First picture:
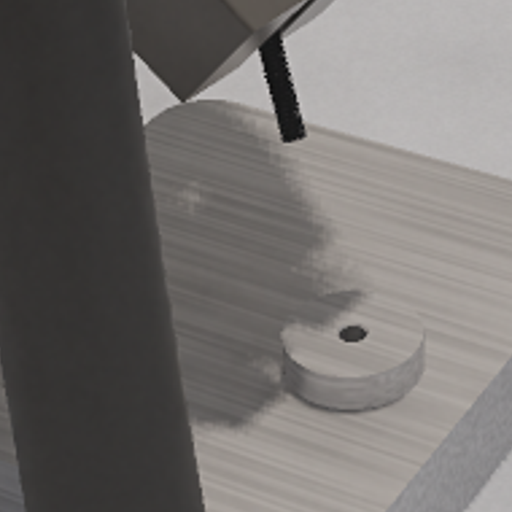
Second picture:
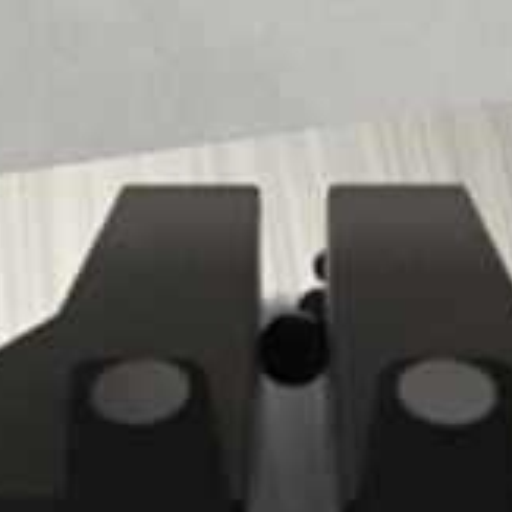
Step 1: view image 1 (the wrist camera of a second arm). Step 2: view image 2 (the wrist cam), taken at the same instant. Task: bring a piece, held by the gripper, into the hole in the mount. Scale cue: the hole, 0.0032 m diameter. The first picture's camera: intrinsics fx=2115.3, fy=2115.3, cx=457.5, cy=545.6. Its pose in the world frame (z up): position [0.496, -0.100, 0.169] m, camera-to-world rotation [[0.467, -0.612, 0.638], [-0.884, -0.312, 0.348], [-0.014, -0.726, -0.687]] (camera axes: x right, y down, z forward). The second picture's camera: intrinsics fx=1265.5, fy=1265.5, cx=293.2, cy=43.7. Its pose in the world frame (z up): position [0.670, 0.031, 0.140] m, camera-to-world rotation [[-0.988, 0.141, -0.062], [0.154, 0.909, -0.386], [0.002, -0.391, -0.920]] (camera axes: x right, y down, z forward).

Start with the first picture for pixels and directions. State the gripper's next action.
Tilt the piece's tail end 10° right and 18° towards the camera, pivoting on its tip. Shift the piece 5.0 mm right and 6.7 mm towards the camera. Then push it straight in.
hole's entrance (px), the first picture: (352, 332)
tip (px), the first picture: (294, 138)
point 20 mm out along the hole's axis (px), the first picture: (343, 186)
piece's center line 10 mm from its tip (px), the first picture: (271, 50)
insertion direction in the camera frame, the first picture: [0.01, 0.73, 0.69]
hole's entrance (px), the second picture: (331, 266)
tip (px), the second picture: (319, 305)
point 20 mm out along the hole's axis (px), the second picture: (338, 210)
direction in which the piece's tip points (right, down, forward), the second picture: [0.11, 0.06, 0.99]
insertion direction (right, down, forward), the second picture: [0.00, 0.39, 0.92]
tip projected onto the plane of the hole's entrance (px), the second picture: (314, 352)
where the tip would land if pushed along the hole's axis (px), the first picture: (307, 300)
